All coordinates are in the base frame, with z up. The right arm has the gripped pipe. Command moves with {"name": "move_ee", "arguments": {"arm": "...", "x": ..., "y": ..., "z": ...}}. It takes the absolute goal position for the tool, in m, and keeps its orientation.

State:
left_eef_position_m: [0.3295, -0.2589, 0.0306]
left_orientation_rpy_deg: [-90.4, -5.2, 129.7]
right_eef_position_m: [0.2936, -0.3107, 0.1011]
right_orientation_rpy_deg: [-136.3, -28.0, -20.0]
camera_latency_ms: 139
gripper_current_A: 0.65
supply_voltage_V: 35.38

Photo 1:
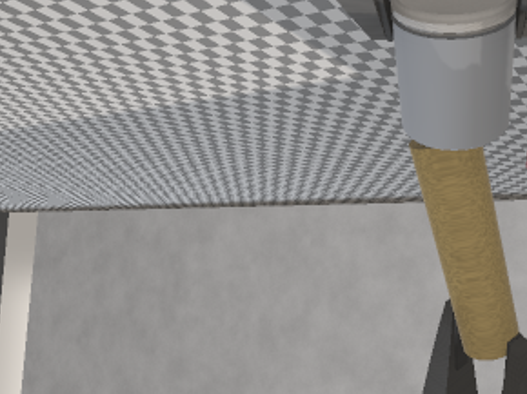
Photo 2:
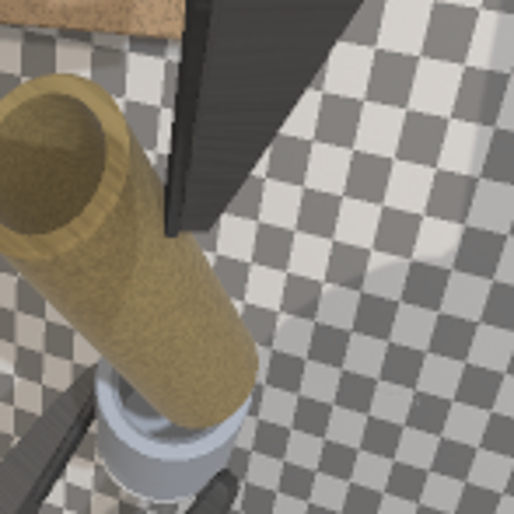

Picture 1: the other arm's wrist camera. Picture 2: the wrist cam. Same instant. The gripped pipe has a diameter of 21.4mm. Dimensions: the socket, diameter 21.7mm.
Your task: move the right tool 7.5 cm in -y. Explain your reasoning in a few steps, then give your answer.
Now at [0.2936, -0.3107, 0.1011]
Move by [0.0000, -0.0750, 0.0000]
x: 0.2936 + 0.0000 = 0.2936
y: -0.3107 - 0.0750 = -0.3857
z: 0.1011 + 0.0000 = 0.1011
Answer: {"name": "move_ee", "arguments": {"arm": "right", "x": 0.2936, "y": -0.3857, "z": 0.1011}}
